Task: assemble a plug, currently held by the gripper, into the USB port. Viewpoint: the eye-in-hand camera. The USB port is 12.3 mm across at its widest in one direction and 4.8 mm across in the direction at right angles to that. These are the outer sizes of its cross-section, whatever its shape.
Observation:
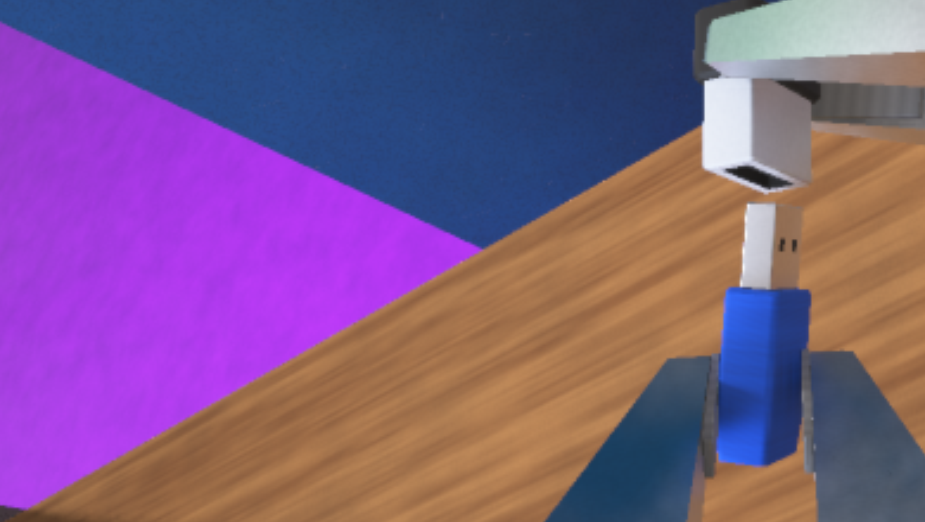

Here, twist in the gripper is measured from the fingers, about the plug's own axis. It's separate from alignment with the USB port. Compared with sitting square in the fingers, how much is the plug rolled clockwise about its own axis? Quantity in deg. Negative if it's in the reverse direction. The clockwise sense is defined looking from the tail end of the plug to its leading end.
-19

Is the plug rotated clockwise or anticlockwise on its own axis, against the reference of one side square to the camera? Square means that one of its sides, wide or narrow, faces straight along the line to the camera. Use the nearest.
anticlockwise

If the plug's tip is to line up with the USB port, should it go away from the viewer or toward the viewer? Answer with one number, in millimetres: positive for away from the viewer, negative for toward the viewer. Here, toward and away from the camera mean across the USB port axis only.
-1.6

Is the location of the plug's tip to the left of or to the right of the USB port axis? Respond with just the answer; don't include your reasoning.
right

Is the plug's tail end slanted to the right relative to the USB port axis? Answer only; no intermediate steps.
no

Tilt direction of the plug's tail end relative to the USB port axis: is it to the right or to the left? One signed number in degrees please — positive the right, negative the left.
-4

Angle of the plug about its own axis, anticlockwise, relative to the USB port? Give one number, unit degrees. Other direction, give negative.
-13

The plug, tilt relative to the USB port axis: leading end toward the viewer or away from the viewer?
toward

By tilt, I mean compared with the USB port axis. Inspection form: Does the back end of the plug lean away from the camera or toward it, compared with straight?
The back end leans 13° away from the camera.

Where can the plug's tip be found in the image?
[776, 204]

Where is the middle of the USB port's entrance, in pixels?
[758, 177]

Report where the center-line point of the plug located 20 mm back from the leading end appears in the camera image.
[766, 345]

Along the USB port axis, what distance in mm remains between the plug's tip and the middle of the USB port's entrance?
3.6 mm

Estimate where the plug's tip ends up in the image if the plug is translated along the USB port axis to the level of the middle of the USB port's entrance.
[776, 180]

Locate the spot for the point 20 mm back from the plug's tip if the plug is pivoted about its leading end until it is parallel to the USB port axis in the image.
[776, 345]

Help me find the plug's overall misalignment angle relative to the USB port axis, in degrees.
14
